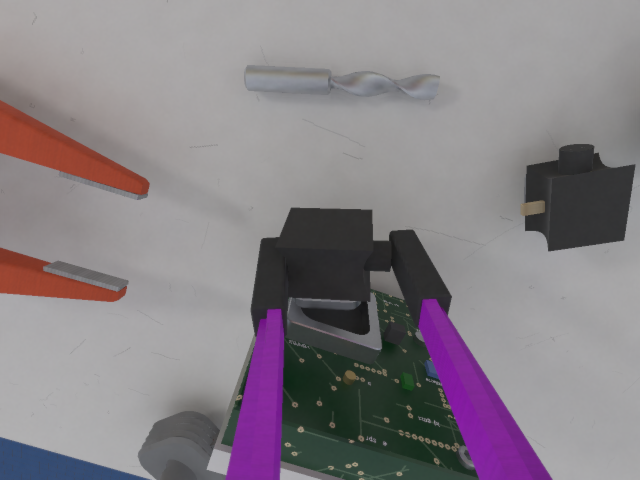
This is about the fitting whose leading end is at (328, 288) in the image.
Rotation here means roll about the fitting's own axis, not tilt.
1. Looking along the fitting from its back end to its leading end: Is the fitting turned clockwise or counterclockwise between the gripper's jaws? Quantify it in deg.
Clockwise, 10.0°
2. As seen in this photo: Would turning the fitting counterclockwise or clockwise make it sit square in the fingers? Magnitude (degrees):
Counterclockwise, 10.0°
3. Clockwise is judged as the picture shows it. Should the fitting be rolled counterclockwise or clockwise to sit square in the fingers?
Counterclockwise
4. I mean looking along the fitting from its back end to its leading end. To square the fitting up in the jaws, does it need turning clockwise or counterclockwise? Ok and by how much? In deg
Counterclockwise, 10.0°
